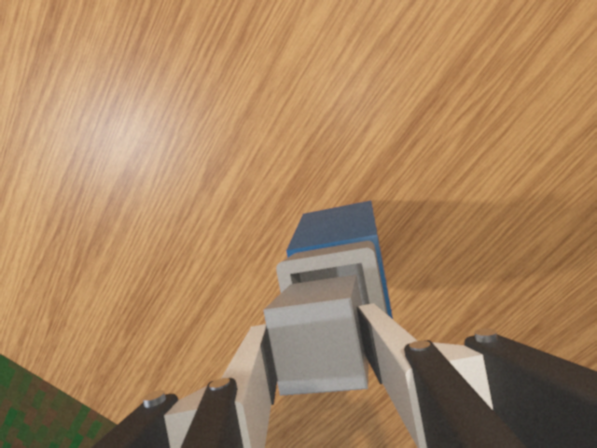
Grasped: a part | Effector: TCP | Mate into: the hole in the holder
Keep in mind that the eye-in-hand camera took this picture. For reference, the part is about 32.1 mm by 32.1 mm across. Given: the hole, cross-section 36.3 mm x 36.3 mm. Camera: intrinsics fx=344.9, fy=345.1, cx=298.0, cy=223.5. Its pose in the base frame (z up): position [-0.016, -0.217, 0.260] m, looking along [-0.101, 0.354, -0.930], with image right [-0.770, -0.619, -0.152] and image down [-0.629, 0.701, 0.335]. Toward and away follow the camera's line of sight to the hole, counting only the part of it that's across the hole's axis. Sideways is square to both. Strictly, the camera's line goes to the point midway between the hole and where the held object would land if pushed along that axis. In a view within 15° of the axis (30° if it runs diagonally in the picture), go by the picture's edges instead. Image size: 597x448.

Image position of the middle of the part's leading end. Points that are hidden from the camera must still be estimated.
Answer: x=329, y=312
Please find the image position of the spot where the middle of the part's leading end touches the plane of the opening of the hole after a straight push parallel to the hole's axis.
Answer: x=331, y=307
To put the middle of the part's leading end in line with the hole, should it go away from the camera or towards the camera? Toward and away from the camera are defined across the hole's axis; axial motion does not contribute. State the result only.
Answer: towards
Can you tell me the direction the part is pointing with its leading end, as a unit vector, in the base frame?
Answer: [-0.23, 0.17, -0.96]
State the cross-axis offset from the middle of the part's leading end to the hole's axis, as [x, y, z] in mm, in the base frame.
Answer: [0.9, -1.5, -0.5]
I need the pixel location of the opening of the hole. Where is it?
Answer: x=331, y=304
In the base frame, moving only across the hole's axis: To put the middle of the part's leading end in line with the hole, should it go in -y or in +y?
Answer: -y
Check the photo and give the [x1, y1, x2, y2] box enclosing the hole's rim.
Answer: [289, 262, 375, 344]
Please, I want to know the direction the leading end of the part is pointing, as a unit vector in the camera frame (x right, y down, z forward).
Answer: [0.21, -0.05, 0.98]
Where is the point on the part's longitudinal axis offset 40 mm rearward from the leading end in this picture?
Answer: x=315, y=346
